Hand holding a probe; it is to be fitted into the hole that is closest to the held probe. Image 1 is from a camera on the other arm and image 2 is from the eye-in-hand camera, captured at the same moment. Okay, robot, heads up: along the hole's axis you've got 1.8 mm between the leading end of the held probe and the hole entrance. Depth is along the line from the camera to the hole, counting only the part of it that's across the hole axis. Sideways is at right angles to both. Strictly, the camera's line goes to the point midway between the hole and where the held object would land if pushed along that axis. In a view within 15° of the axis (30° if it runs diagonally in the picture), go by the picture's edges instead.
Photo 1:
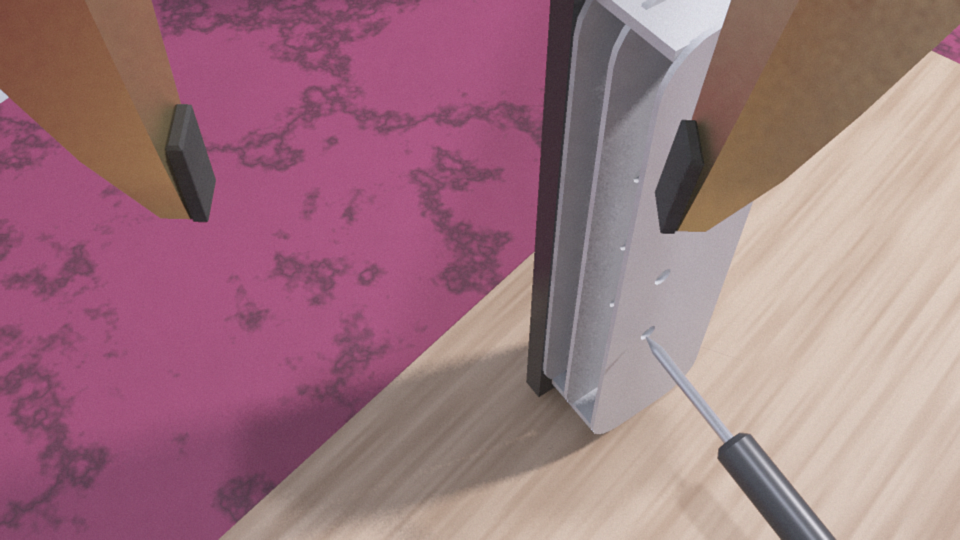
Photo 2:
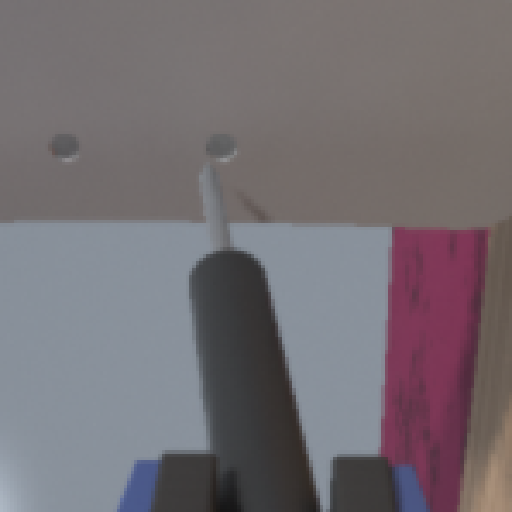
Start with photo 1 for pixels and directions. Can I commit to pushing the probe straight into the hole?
No. Tilt the probe's tail end 5° to the right and 7° toward the viewer, pivoting on its tip. Shift the probe 1.2 mm to the right and 3.6 mm away from the viewer. Then slide it straight in.
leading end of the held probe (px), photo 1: (646, 336)
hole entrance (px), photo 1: (648, 332)
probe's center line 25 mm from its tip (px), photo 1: (698, 402)
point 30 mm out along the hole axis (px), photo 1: (715, 403)
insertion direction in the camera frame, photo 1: [-0.57, -0.66, 0.49]
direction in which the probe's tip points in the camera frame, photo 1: [-0.55, -0.75, 0.37]
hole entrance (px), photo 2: (221, 147)
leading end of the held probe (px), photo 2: (207, 164)
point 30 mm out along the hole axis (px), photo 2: (210, 224)
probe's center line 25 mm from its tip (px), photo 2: (218, 231)
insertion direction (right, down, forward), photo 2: [0.00, -0.64, 0.77]
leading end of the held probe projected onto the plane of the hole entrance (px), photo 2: (207, 160)
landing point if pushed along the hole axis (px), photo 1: (642, 332)
